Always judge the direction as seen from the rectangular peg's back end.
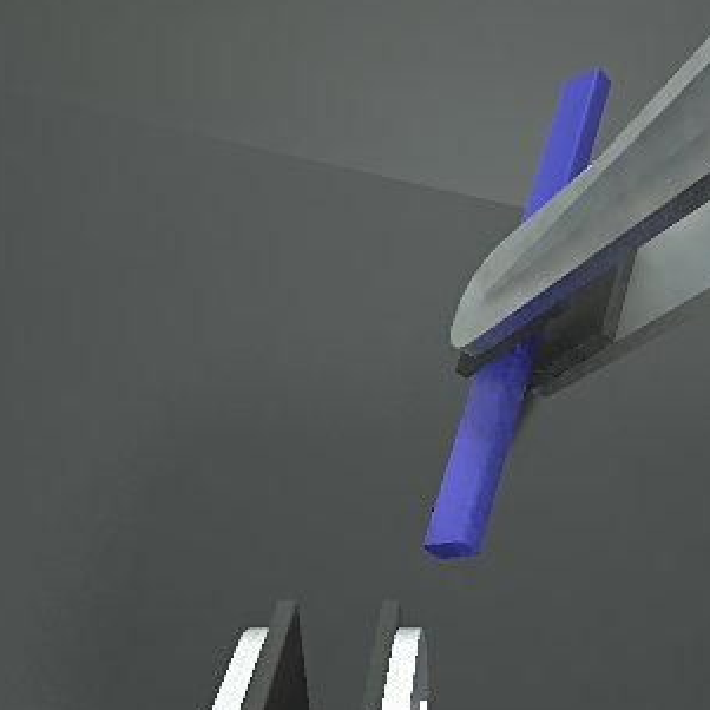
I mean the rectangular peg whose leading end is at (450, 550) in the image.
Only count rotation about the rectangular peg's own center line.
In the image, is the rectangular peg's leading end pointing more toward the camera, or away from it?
Toward
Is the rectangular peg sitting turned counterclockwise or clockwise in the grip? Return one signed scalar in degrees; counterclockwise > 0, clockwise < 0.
18.1
